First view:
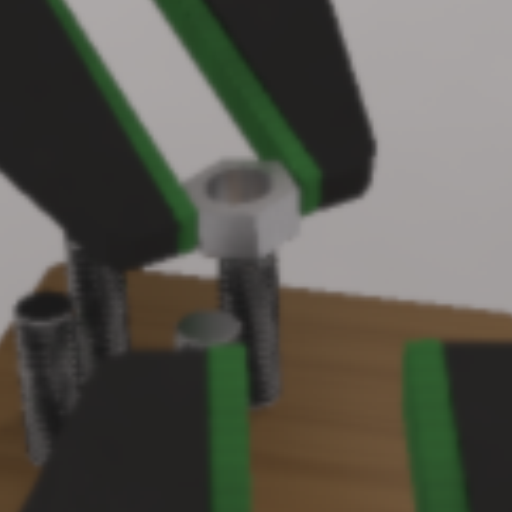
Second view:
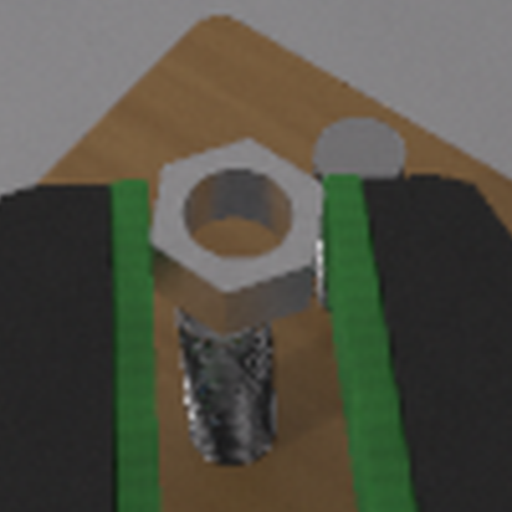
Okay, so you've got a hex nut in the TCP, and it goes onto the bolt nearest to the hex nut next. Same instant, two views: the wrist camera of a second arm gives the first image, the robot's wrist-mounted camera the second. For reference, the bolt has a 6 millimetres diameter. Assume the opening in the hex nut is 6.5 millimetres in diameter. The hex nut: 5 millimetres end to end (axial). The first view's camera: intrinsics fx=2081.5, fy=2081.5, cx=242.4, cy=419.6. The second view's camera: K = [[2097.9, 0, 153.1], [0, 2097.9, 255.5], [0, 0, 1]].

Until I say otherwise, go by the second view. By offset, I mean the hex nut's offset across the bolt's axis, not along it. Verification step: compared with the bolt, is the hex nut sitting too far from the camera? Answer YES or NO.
YES
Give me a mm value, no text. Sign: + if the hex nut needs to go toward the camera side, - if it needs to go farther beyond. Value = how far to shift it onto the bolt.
1.1
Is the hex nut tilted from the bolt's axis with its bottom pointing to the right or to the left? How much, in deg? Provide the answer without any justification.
Left, 4°
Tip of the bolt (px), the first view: (247, 250)
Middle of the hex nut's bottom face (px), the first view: (243, 232)
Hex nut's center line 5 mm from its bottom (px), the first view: (239, 186)
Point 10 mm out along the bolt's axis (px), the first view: (244, 155)
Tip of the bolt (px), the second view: (223, 301)
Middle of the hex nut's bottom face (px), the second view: (234, 262)
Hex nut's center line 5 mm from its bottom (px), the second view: (238, 214)
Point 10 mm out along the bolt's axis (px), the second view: (215, 210)
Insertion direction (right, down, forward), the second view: [0.07, 0.54, 0.84]
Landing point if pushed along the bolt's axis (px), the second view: (236, 285)
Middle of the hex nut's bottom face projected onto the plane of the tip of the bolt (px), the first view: (244, 257)
